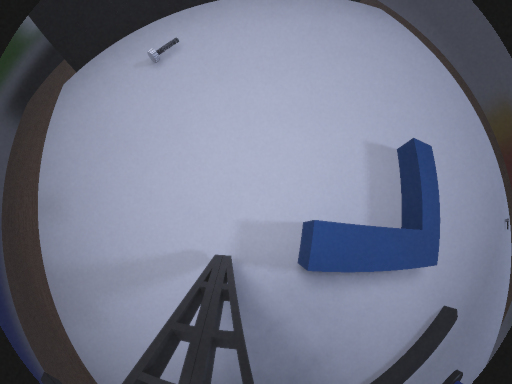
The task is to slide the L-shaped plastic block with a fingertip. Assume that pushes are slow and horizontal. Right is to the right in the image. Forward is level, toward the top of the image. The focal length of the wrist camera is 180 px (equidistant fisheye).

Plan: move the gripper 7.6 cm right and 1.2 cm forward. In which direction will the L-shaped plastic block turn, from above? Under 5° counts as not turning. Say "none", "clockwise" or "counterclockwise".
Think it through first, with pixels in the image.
The push goes from (223, 260) to (347, 236).
In the image, it goes mostly right.
The center of mass is at (400, 221).
The push's line passes through the center of mass.
Pushing right, through the center of mass, slides it with almost no turn.
Answer: none
